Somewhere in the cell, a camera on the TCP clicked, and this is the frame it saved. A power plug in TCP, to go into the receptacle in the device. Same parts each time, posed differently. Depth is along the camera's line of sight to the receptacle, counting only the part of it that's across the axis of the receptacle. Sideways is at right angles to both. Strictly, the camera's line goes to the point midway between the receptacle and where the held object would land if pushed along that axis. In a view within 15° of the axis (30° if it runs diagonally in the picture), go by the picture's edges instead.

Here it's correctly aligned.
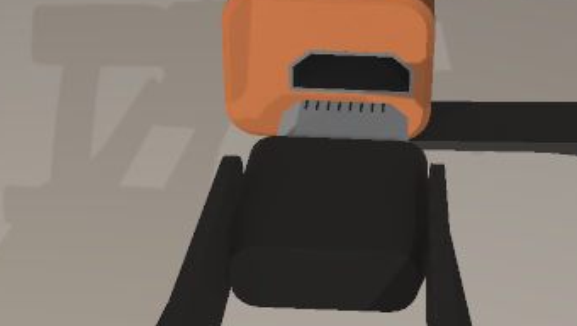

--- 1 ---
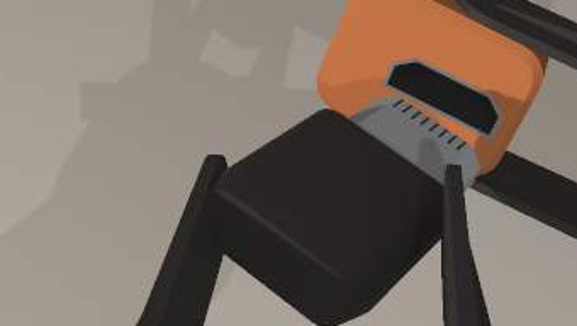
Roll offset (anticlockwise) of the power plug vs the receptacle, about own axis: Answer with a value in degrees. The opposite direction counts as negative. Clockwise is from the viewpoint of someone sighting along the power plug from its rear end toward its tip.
0
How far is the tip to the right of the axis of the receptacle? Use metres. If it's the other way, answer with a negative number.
0.0003
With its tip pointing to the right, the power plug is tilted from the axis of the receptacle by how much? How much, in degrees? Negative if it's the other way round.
15
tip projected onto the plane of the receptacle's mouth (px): (452,82)

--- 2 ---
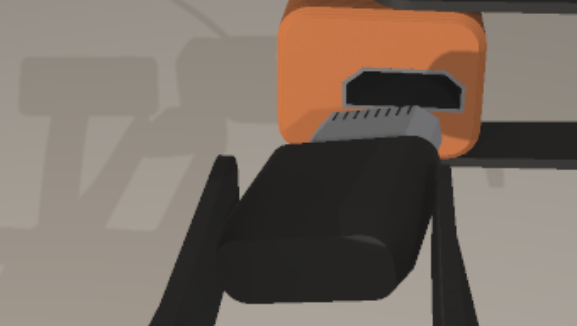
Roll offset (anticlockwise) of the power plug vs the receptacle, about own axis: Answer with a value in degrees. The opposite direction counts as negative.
12
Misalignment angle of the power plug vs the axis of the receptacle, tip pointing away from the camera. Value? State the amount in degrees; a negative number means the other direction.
0
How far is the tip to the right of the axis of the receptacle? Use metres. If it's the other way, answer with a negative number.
-0.0046
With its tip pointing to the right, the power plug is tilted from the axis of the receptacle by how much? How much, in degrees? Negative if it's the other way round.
11
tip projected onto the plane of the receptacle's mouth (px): (381,79)

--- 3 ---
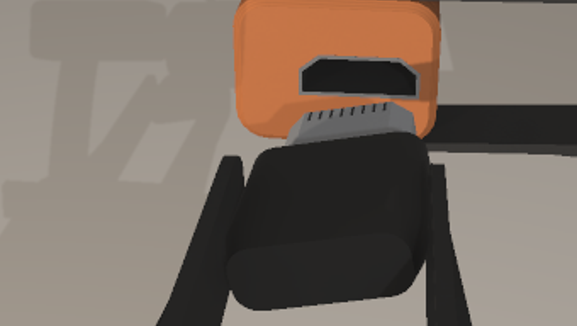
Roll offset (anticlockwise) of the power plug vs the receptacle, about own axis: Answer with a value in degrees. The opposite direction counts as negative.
12
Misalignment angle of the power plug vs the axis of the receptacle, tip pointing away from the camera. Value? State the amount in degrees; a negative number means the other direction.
3
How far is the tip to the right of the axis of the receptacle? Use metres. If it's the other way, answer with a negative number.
-0.0004
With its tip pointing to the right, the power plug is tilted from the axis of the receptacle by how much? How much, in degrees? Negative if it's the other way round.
2
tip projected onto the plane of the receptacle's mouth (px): (358,67)

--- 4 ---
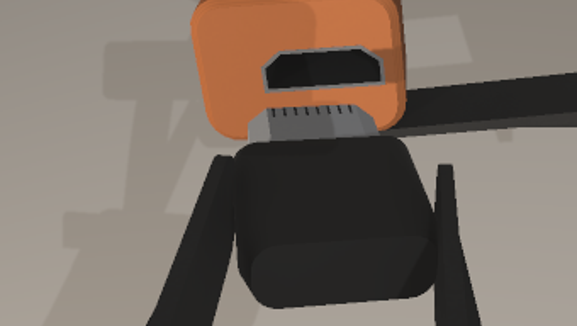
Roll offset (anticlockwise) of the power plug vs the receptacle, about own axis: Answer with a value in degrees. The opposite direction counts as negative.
-7
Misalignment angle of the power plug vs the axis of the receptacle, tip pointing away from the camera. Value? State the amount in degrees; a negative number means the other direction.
4
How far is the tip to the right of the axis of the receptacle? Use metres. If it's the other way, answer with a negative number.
-0.0002
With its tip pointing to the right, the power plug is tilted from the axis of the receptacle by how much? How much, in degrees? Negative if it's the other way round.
-11
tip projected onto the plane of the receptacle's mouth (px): (321,68)

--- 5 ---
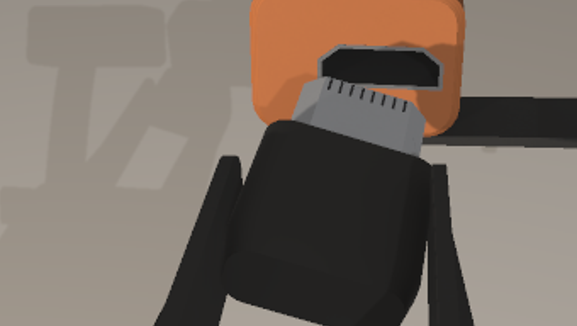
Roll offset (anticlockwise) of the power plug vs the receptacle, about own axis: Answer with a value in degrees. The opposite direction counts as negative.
-14
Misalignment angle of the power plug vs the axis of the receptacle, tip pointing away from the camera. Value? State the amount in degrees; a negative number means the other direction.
-8
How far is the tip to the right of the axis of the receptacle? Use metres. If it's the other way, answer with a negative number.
-0.0024
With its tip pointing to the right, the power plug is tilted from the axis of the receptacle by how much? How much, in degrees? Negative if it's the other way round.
6
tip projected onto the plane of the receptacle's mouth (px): (368,60)

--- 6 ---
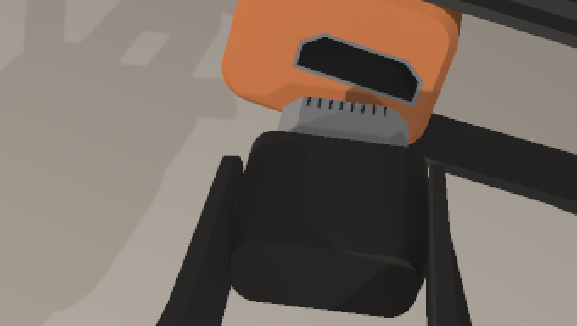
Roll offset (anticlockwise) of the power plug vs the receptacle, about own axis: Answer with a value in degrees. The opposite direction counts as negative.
10
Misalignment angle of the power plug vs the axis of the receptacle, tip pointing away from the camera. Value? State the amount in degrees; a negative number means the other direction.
3
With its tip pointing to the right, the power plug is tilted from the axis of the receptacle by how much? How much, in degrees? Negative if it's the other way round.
-4
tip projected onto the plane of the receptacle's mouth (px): (355,85)

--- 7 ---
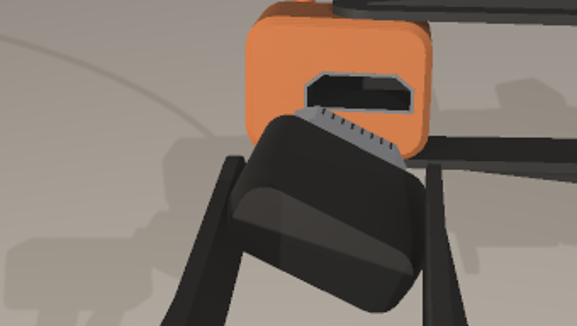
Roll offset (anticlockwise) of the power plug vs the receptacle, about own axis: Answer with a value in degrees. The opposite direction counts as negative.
-25
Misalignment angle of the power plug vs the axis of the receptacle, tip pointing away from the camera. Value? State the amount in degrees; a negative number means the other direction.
-1
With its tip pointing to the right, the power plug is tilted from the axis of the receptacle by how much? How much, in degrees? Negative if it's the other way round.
1
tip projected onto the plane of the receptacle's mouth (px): (359,82)
